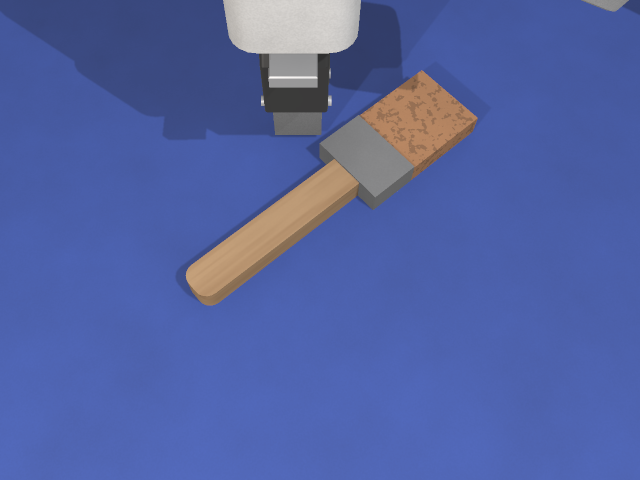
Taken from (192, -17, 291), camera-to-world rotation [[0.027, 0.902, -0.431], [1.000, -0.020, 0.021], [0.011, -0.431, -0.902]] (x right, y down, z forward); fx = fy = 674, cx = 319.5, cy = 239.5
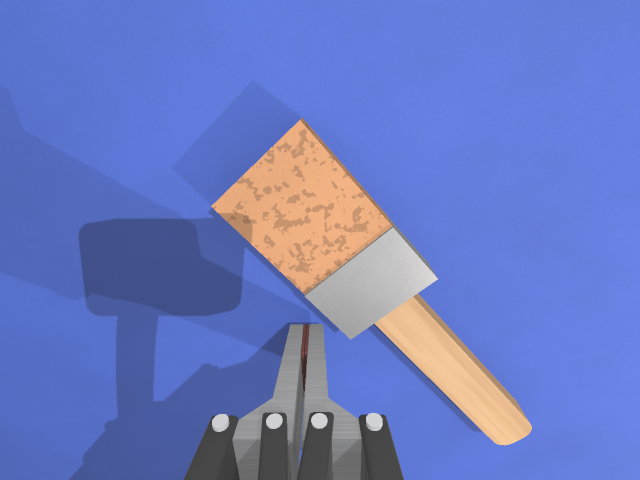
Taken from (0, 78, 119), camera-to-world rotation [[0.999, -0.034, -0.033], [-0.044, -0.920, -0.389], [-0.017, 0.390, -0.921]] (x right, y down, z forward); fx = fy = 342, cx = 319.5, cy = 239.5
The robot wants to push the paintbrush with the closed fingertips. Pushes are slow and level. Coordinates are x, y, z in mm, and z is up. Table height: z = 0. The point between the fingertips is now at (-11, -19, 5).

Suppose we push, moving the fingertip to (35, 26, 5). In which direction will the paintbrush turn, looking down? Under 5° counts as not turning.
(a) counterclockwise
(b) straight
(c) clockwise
c

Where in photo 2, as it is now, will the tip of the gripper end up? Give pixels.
(427, 243)
